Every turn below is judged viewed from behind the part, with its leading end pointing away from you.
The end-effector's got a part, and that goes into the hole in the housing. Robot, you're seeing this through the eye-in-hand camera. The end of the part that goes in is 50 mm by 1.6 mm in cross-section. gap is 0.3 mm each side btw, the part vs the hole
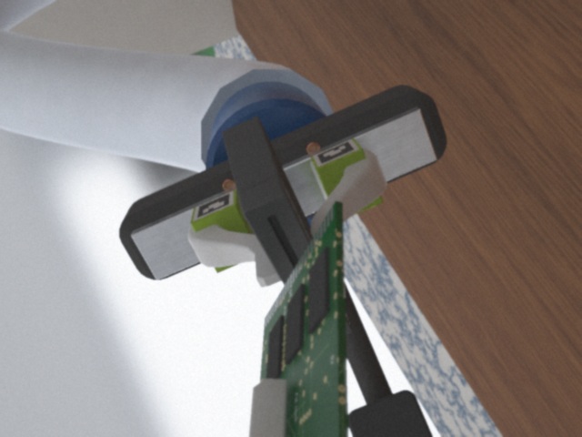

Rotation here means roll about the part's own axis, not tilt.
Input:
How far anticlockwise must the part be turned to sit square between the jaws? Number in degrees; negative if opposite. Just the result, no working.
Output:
19
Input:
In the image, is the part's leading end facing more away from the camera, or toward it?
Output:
Away
